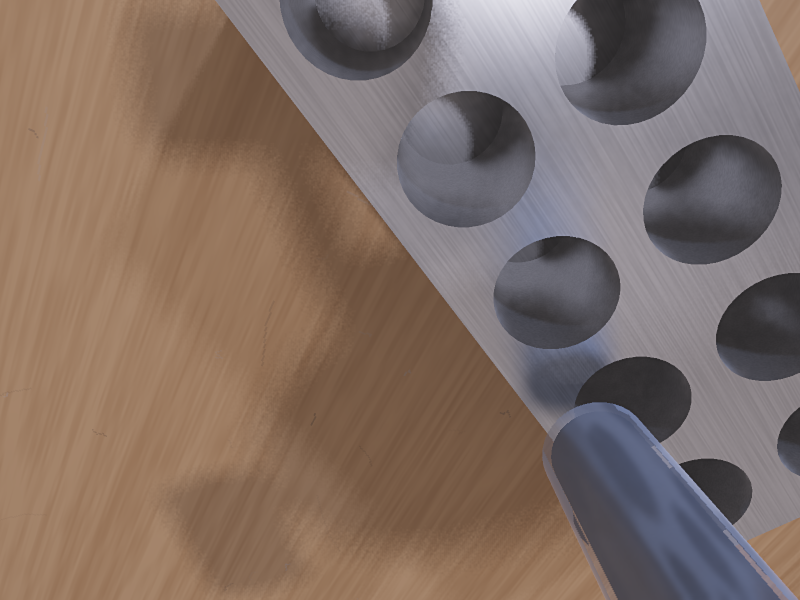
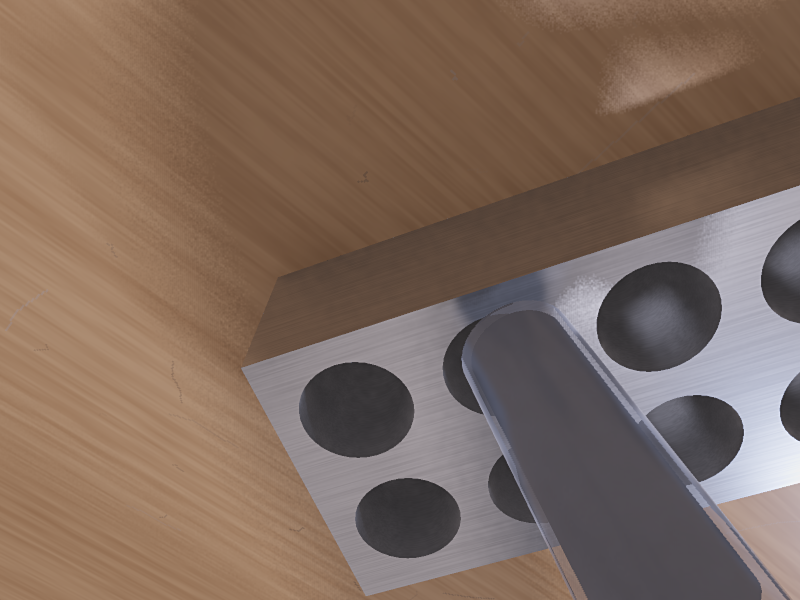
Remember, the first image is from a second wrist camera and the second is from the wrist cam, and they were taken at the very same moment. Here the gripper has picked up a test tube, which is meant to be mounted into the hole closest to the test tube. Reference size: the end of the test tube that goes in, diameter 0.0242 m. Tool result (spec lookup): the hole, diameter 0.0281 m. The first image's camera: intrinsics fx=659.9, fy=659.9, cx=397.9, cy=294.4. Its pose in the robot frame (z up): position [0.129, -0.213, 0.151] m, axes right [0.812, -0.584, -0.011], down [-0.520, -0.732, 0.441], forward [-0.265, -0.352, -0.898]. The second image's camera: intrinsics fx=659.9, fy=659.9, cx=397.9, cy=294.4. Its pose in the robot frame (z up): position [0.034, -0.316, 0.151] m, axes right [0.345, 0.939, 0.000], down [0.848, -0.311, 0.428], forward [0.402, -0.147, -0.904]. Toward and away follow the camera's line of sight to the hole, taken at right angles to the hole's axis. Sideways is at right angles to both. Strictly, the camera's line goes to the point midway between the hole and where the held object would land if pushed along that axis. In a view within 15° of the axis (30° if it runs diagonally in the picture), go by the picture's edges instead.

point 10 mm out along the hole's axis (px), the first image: (646, 432)
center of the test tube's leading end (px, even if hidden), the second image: (515, 347)
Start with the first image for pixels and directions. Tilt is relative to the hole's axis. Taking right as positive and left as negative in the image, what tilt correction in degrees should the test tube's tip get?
7°
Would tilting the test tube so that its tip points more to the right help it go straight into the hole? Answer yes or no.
yes
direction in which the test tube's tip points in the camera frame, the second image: [-0.20, -0.49, 0.85]
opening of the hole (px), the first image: (632, 406)
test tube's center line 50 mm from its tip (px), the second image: (637, 541)
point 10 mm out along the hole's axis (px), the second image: (508, 390)
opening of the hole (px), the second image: (502, 366)
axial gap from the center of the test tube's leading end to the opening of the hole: 12.6 mm
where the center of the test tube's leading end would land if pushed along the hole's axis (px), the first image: (581, 416)
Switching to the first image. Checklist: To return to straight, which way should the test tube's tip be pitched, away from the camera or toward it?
The tip should be pitched 11° toward the camera.
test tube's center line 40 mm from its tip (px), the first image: (666, 560)
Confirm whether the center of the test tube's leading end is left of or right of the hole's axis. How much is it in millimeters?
left, 12.1 mm
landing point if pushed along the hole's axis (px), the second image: (506, 319)
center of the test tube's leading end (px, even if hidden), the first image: (594, 450)
